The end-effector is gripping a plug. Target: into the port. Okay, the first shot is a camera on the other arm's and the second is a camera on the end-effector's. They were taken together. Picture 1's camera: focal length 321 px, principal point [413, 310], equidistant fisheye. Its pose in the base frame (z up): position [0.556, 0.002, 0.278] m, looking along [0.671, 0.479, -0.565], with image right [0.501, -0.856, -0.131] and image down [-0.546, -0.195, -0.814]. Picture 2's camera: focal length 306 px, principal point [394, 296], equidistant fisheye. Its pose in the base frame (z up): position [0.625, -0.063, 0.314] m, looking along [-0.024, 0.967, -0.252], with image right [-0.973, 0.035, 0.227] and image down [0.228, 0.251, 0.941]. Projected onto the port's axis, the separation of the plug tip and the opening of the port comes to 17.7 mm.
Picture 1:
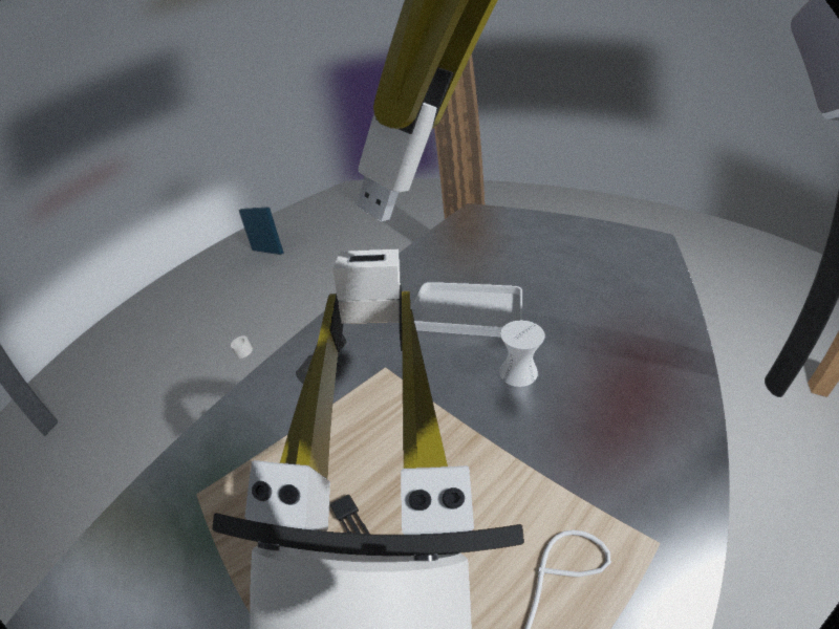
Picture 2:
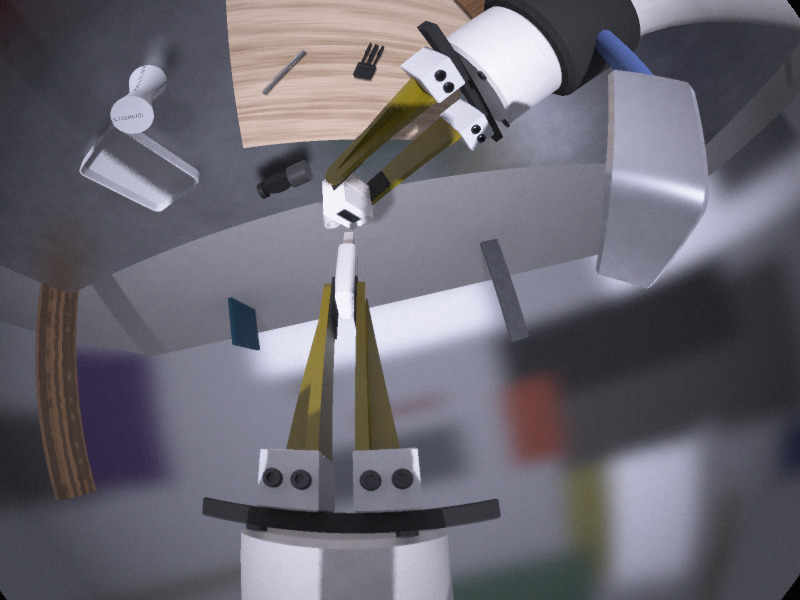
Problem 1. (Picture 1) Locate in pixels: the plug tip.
[372, 212]

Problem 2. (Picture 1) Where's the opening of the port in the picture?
[366, 258]

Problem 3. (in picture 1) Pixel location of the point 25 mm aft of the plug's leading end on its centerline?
[394, 143]

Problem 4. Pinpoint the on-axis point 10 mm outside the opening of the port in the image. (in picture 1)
[364, 232]

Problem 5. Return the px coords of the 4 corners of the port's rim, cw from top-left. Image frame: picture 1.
[350, 256], [384, 254], [383, 260], [348, 262]

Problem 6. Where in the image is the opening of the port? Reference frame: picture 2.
[349, 216]

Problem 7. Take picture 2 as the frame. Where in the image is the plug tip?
[349, 241]

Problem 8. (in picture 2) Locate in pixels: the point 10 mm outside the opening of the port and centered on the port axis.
[350, 232]

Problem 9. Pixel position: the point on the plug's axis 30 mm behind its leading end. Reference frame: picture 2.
[347, 287]

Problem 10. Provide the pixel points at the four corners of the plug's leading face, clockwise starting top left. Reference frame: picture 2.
[344, 232], [353, 231], [355, 250], [346, 251]

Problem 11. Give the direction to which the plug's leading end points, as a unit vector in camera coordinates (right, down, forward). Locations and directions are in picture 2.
[-0.06, -0.76, 0.64]

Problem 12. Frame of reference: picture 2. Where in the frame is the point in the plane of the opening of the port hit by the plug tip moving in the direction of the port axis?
[347, 212]

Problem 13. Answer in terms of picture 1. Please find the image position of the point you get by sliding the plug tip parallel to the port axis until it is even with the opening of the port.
[376, 260]

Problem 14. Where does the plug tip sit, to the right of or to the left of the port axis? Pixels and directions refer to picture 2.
Left

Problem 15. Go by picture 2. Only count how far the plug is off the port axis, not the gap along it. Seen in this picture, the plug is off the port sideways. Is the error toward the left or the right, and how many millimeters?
Toward the left, 0.8 mm

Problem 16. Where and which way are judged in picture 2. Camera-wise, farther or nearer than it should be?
Nearer

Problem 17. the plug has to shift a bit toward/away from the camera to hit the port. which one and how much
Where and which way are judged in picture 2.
away, 3.9 mm

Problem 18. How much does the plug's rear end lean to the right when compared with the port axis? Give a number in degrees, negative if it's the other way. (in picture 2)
-6

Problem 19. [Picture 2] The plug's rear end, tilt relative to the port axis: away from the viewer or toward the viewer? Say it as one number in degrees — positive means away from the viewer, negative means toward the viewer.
-20

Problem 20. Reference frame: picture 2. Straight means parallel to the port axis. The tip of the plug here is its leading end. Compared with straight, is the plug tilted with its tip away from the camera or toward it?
It's tilted with its tip away from the camera.

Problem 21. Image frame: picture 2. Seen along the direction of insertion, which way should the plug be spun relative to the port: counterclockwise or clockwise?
It should be spun counterclockwise.

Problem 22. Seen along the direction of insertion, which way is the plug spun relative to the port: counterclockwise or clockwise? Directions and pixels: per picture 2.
It's spun clockwise.

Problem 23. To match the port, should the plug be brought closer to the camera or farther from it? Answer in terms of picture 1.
Farther

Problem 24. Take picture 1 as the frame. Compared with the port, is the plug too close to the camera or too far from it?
Too close
